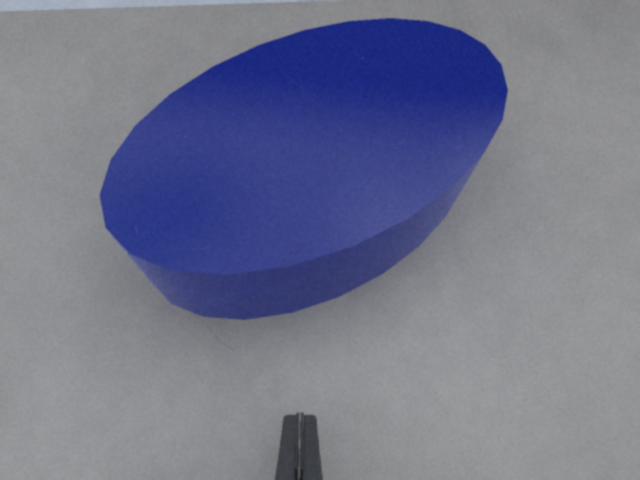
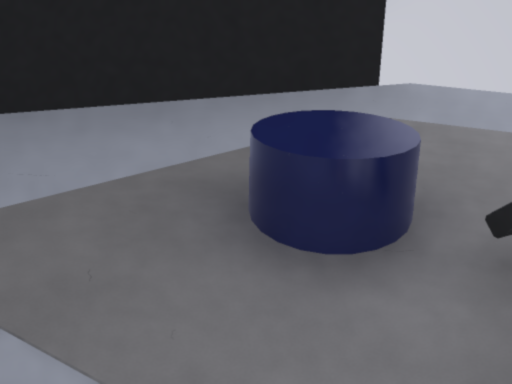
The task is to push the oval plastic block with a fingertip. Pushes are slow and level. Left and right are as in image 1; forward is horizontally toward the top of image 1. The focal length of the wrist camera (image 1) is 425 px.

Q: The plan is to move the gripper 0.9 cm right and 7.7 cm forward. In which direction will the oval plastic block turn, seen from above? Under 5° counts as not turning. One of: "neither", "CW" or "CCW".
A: neither

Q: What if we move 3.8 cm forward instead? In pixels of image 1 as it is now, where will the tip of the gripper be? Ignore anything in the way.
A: (302, 303)
